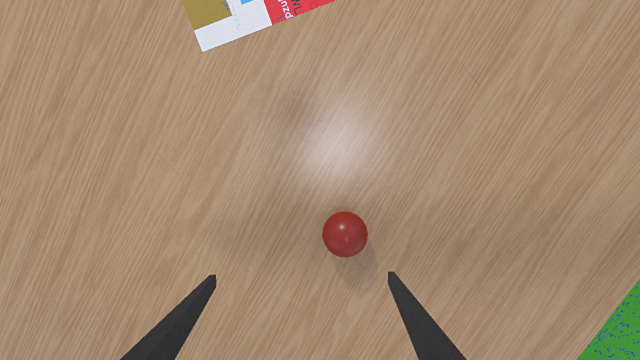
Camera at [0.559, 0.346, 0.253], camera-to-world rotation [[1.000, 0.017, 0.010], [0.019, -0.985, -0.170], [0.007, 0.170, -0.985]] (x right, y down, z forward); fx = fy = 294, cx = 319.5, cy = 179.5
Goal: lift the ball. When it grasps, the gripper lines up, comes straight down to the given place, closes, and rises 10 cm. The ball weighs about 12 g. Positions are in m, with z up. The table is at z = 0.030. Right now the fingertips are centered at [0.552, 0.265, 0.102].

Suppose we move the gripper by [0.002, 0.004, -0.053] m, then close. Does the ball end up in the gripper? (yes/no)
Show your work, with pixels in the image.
Open fingertips: [243, 238] and [374, 235]
Their height above the table: 0.020 m
Way in: clear.
The fingers overlap it by 0.014 m from their tips.
Width at the pads: 0.032 m
Once gripped, the pads press on it about 10° from head-on.
Weight: about 12 g
Center of mass: [344, 234], 0.001 m horizontally from the middle of where it's gripped
The pads can hold that.
Answer: yes
